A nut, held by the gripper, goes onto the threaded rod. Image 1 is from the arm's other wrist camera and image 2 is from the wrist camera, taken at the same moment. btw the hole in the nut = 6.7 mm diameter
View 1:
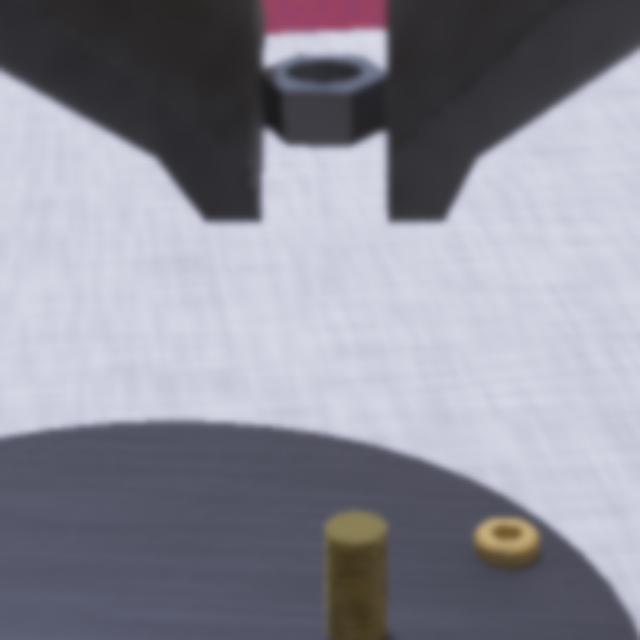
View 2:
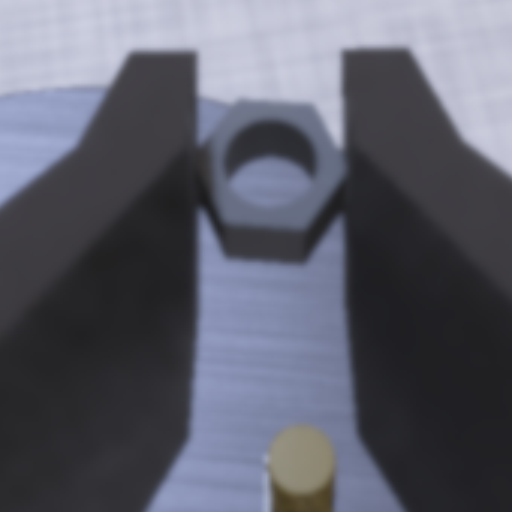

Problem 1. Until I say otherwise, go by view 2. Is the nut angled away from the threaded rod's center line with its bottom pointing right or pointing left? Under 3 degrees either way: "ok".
ok
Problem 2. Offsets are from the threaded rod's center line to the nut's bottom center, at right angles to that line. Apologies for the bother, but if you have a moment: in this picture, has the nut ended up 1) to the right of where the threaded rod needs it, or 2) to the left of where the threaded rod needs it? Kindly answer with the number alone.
2
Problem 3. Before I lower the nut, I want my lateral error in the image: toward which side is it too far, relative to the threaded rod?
The left.
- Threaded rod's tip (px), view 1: (355, 526)
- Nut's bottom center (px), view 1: (324, 129)
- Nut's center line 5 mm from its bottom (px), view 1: (323, 72)
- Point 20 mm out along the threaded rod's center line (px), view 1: (354, 331)
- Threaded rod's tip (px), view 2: (301, 458)
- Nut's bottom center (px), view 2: (270, 200)
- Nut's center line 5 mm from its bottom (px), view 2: (270, 162)
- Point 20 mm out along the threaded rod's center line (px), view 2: (302, 336)
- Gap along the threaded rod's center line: 0.039 m
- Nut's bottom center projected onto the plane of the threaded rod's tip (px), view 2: (272, 458)
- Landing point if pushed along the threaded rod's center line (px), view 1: (330, 525)
